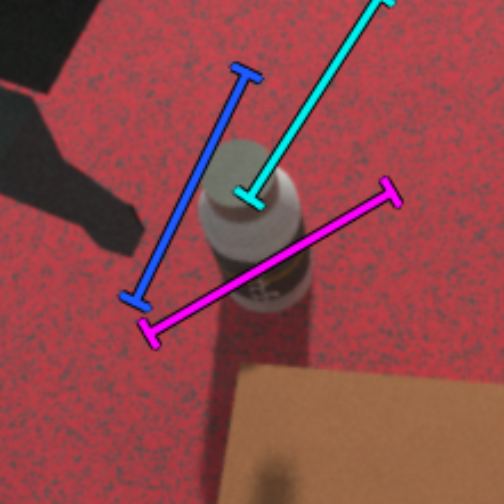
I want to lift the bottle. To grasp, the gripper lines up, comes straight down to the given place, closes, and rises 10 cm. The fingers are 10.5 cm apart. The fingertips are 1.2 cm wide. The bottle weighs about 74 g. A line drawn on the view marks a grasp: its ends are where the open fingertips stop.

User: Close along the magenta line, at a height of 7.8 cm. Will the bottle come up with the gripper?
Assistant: No
